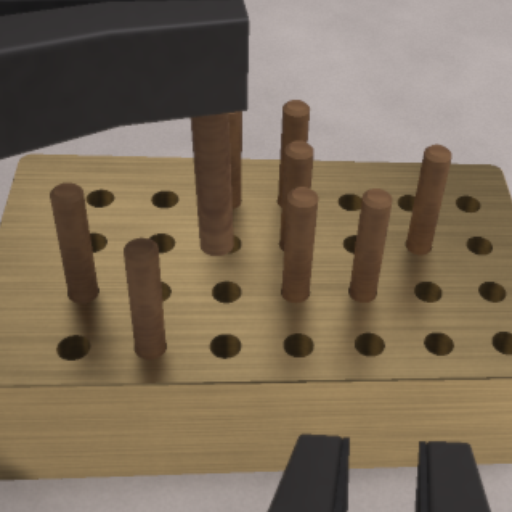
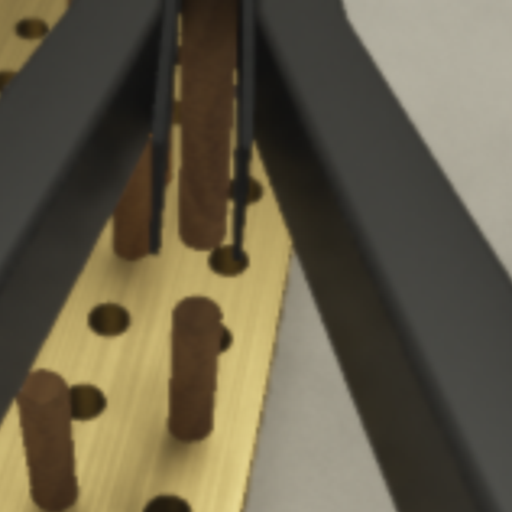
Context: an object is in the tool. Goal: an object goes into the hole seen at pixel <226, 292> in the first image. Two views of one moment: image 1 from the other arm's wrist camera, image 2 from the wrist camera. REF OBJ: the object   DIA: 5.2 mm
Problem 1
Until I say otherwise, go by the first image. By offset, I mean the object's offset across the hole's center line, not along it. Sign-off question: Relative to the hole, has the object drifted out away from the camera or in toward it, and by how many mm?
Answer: In toward the camera, 11.0 mm
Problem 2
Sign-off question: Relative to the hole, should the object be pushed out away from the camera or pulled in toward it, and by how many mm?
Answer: Out away from the camera, 11.0 mm
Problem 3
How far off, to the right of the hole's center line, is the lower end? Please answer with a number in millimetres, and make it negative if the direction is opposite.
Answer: -1.5
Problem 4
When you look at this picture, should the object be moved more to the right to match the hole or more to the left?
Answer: right
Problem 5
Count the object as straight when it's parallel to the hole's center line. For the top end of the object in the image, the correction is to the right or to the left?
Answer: right
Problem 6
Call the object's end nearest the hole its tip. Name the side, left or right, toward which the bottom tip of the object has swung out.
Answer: right
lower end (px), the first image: [217, 248]
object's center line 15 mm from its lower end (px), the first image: [212, 173]
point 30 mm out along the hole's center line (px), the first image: [226, 164]
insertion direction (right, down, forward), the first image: [-0.12, 0.72, 0.69]
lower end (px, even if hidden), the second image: [202, 236]
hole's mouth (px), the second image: [109, 319]
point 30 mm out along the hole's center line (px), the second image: [104, 165]
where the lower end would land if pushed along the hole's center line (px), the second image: [195, 344]
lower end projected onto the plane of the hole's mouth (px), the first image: [218, 339]
